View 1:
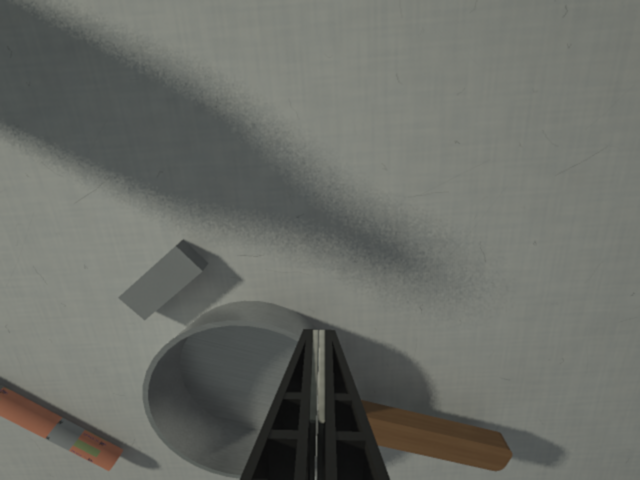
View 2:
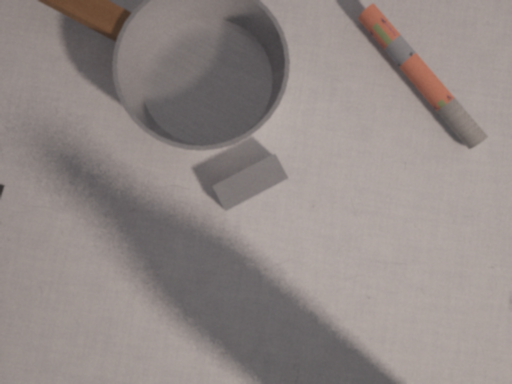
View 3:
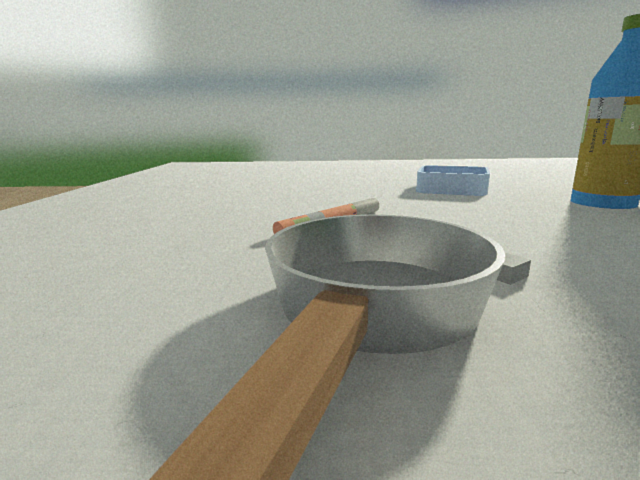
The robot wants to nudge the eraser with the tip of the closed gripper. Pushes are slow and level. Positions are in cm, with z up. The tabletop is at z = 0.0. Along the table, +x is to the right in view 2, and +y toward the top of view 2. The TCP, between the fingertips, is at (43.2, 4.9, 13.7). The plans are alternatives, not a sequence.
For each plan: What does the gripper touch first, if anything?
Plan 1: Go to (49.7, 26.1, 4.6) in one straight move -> Nothing
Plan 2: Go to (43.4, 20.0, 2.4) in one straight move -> The pan
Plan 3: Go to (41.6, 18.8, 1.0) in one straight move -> The pan
